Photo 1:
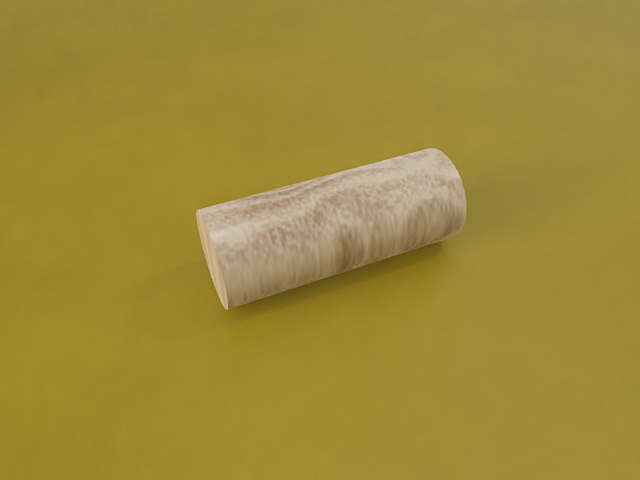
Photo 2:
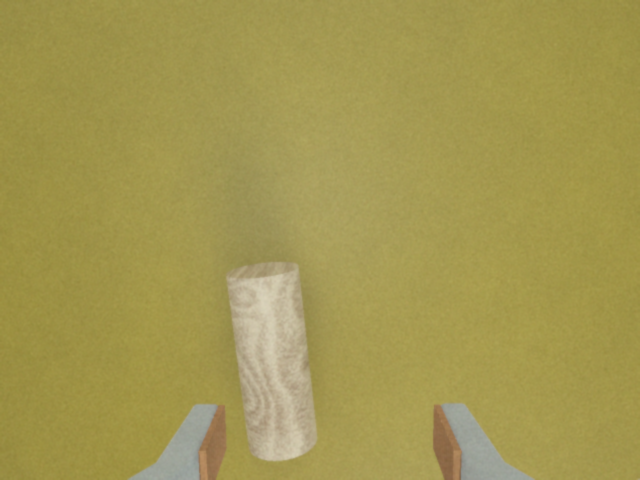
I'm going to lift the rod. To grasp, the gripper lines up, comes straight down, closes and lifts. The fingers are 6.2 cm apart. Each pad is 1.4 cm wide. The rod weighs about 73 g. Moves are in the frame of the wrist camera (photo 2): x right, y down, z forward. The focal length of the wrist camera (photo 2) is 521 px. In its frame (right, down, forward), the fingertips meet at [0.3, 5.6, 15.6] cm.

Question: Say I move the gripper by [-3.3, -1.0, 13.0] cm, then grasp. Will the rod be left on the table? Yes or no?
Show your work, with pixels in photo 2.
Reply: Open fingertips: [209, 324] and [321, 323]
Their height above the table: 2.1 cm
Way in: clear.
The fingers overlap it by 1.9 cm from their tips.
Width at the pads: 4.0 cm
Once gripped, the pads press on it about 10° from head-on.
Weight: about 73 g
Center of mass: [273, 357], 2.0 cm horizontally from the middle of where it's gripped
The pads can hold that.
Answer: No
